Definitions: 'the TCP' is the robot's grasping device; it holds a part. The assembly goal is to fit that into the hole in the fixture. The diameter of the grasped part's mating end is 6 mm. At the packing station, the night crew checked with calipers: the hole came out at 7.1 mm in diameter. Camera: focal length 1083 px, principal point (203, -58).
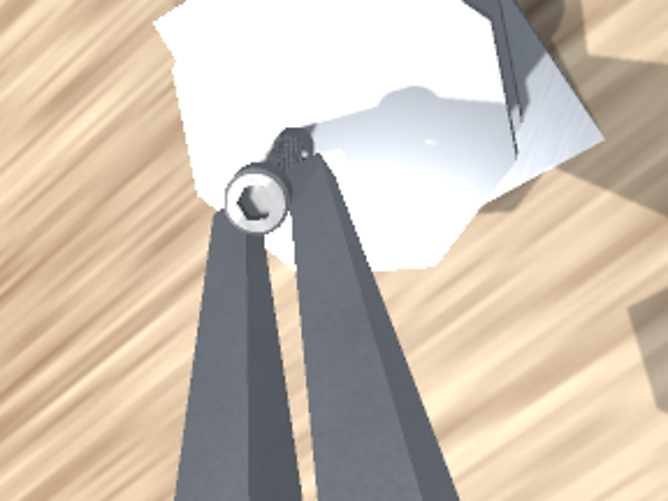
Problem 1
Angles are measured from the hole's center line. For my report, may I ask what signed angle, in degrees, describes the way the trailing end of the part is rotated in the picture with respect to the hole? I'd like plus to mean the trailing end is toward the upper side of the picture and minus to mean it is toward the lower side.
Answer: +5°
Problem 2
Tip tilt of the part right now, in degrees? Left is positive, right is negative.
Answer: +8°
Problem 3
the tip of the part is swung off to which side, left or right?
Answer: left
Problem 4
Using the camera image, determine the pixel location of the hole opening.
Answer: (295, 145)
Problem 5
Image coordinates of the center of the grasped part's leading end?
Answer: (286, 150)
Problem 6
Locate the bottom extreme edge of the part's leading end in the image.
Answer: (285, 167)
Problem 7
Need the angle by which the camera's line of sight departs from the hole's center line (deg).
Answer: 21°
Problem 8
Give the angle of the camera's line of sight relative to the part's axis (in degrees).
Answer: 12°
